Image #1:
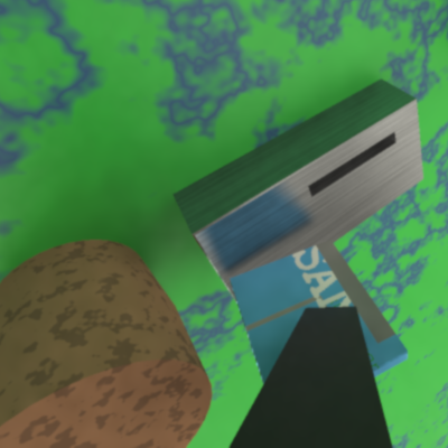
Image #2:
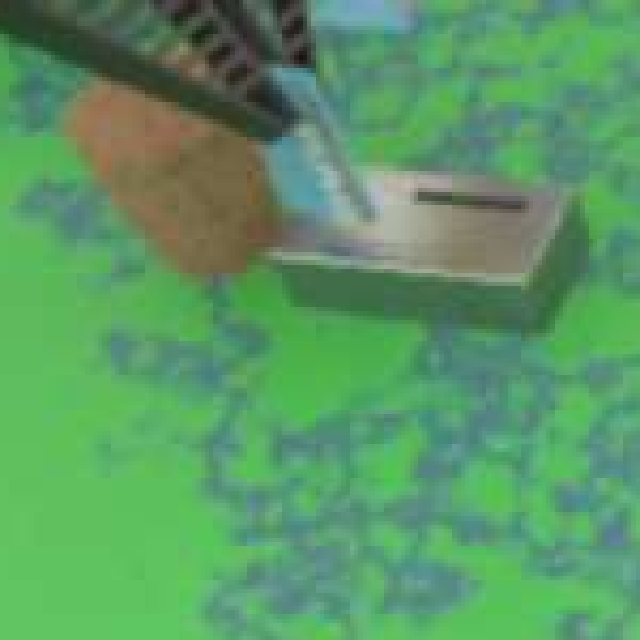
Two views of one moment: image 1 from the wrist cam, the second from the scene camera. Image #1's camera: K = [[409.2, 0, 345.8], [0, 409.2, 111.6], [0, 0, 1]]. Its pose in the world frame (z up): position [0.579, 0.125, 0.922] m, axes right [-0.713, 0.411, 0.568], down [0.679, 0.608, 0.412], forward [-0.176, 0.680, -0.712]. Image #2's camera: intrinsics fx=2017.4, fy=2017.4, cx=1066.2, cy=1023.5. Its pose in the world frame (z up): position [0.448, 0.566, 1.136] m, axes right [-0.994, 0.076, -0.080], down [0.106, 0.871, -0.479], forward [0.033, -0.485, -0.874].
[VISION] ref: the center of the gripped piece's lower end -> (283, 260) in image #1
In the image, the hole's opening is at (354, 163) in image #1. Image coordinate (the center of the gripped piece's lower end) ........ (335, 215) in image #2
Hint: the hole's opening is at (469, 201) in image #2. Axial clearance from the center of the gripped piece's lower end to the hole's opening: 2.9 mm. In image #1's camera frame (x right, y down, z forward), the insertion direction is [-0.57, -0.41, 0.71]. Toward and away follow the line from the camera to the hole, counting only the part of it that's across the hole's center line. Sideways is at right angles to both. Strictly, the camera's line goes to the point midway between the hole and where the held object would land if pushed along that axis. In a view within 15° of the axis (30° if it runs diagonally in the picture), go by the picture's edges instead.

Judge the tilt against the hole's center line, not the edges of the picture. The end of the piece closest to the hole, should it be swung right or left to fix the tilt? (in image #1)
It should be swung left.
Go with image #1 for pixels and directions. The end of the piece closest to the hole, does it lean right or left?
It leans right.
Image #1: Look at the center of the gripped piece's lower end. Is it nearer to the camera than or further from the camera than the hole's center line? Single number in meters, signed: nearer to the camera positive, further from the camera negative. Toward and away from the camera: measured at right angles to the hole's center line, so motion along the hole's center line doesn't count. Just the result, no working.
-0.004
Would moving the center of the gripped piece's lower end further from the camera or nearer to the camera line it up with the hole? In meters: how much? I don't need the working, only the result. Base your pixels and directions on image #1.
Nearer, 0.004 m
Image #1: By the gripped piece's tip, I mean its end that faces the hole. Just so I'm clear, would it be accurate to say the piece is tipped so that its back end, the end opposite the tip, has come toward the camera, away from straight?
Yes
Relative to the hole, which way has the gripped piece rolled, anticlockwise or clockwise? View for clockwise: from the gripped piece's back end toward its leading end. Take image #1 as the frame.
Clockwise
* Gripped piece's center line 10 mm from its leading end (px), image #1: (299, 292)
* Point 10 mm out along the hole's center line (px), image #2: (453, 160)
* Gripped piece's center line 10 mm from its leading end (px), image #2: (313, 171)
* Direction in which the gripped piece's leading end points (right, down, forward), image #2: [0.15, 0.59, 0.79]
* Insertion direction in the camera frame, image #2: [0.08, 0.48, 0.87]
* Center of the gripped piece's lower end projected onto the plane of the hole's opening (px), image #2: (340, 227)
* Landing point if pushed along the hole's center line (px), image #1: (277, 252)
